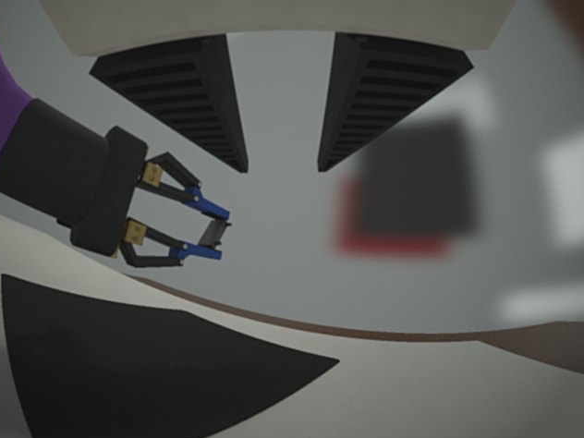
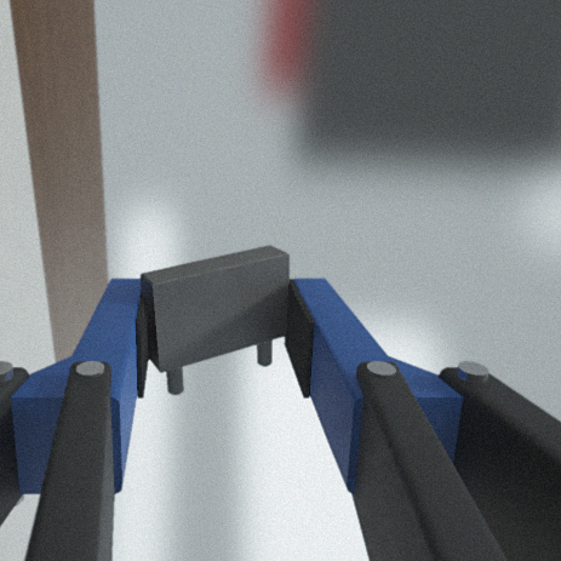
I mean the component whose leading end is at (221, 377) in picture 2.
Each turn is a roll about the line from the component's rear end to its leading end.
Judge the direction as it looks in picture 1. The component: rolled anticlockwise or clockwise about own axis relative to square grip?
clockwise
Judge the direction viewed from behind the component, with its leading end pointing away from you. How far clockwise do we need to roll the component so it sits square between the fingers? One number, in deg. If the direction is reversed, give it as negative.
25
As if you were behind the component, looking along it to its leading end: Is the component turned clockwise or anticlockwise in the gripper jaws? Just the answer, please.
anticlockwise
